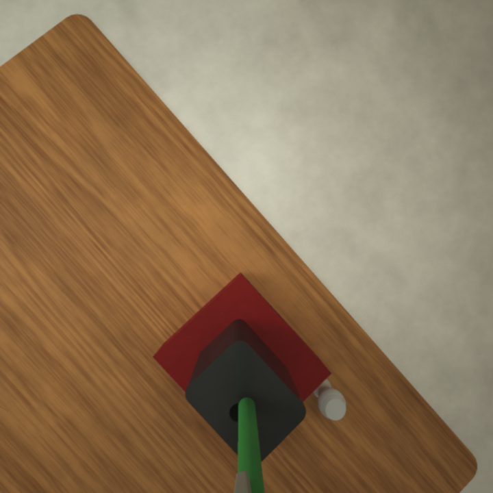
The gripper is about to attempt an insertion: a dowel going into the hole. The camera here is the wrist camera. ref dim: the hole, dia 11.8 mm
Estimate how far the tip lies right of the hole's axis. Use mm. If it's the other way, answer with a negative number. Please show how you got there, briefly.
Tip at (246, 406), hole at (238, 412)
Gap along the axis ≈ 3.3 mm
Pushed straight in, it lands at (246, 402)
Its miss has a component of 8.3 px right
Scale that way ≈ 1.5 px/mm
Offset = 8.3 / 1.5 = 5.5 mm
So: 5.5
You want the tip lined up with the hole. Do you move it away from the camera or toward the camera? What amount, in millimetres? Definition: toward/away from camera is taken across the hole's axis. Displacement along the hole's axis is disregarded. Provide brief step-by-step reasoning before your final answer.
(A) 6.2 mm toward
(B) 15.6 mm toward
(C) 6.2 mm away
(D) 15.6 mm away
Tip at (246, 406), hole at (238, 412)
Gap along the axis ≈ 3.3 mm
Pushed straight in, it lands at (246, 402)
Its miss has a component of 9.5 px toward the camera
Scale that way ≈ 1.54 px/mm
Offset = 9.5 / 1.54 = 6.2 mm
So: C
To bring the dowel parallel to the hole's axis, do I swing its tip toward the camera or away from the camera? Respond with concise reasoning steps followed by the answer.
Tip at (246, 406)
30 mm back along its center line: (248, 444)
If it were straight, that would be at (249, 447)
The difference has a component of 3.2 px toward the camera
At about 2.02 px/mm, that's 3.2 / 2.02 = 1.6 mm
Its back end leans asin(1.6 / 30) = 3° that way, so its tip points away from the camera
So: toward
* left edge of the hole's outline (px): (229, 413)
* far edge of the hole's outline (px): (239, 422)
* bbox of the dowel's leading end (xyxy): [238, 397, 254, 415]
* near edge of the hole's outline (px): (238, 403)
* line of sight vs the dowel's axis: 32°
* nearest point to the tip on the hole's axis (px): (238, 416)
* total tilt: 3°
